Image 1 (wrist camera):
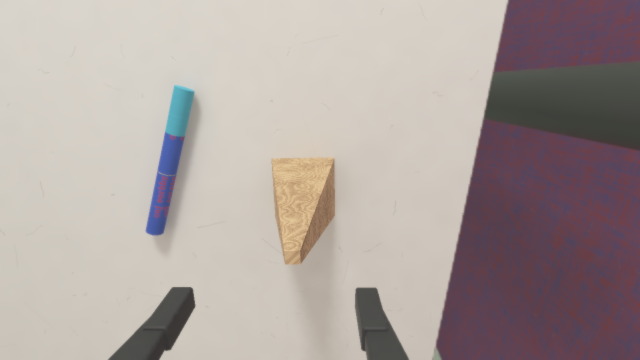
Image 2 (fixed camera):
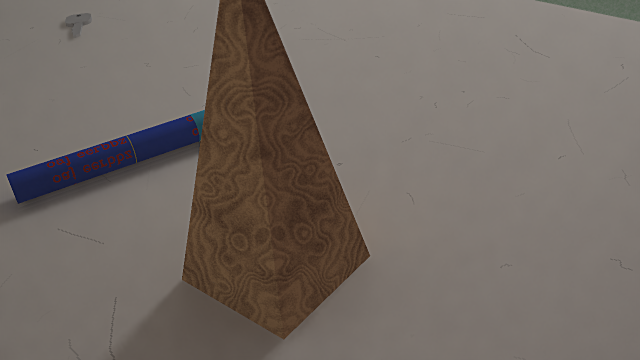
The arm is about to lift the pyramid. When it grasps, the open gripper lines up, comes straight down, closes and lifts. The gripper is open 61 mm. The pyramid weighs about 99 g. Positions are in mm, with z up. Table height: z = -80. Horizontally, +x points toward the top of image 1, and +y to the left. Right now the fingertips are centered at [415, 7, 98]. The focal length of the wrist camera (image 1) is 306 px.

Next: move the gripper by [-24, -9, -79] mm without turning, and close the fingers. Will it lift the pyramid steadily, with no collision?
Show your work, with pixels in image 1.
Open fingertips: [260, 247] and [353, 247]
Their height above the table: 99 mm
Way in: clear.
The fingers overlap it by 24 mm from their tips.
Width at the pads: 19 mm
Once gripped, the pads press on it about 10° from head-on.
Weight: about 99 g
Center of mass: [301, 201], 7 mm horizontally from the middle of where it's gripped
The pads can hold that.
Answer: Yes.

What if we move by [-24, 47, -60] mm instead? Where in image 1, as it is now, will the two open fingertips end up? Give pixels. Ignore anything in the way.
[159, 263] and [262, 264]

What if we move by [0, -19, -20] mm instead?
[255, 267] and [392, 267]

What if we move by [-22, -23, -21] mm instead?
[266, 306] and [396, 306]

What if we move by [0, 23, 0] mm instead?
[133, 296] and [293, 297]

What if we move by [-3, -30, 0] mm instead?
[273, 304] and [432, 305]

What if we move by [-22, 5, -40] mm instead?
[219, 282] and [335, 283]

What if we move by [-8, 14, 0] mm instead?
[162, 313] and [319, 314]
